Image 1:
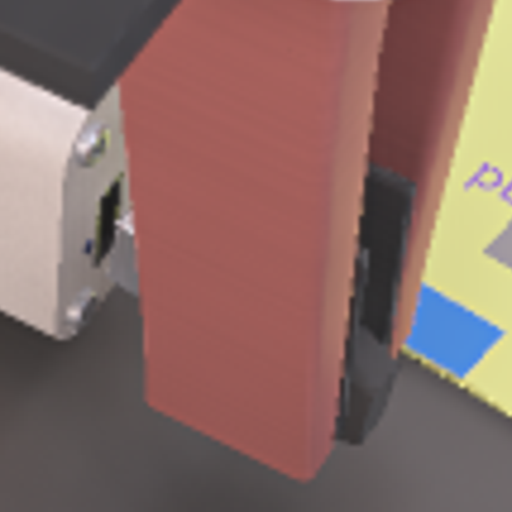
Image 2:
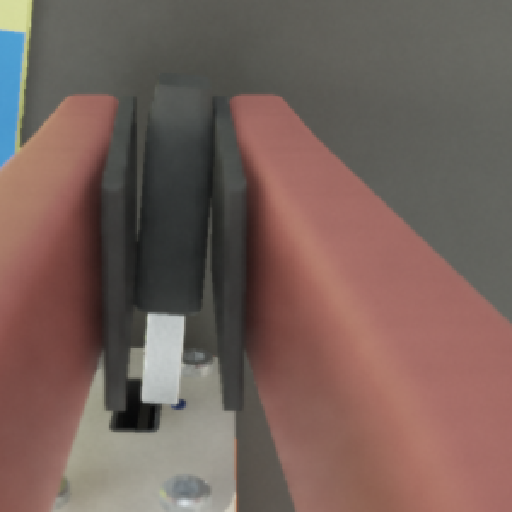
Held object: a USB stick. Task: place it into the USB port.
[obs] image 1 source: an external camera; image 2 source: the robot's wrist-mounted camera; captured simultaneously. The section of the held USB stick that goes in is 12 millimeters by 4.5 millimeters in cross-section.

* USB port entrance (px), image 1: (108,220)
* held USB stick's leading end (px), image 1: (121,239)
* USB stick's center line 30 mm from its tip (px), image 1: (318,366)
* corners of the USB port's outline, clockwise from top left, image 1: (120,175), (115,240), (96,264), (100,199)
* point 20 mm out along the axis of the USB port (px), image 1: (245,286)
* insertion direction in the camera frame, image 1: [-0.86, -0.44, 0.25]
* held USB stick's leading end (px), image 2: (159,385)
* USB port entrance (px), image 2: (138,404)
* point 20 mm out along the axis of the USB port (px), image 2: (136,258)
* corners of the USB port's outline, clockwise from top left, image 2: (123,380), (159,381), (153,430), (114,429)
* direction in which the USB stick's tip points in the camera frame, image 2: [-0.08, 0.99, 0.11]
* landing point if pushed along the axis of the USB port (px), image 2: (159,410)
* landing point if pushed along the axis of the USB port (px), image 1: (96,227)
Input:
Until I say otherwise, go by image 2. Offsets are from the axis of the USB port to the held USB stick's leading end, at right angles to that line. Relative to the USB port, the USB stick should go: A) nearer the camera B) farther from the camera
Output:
B
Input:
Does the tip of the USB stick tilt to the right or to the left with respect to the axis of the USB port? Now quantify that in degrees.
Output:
left, 5°
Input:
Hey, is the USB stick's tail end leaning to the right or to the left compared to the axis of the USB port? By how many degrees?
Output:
right, 5°
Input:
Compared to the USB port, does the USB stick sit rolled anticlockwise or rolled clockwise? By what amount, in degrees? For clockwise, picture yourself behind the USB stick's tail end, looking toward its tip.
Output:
anticlockwise, 3°
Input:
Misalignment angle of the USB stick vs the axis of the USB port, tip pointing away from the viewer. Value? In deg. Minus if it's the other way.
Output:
-6
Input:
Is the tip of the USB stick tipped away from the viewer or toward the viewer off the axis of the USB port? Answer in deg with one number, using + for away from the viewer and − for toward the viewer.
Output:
-6
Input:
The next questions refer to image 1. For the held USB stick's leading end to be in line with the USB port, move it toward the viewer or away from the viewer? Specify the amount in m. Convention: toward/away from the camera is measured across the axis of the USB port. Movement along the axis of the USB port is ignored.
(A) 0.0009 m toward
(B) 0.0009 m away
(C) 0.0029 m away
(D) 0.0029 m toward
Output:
C
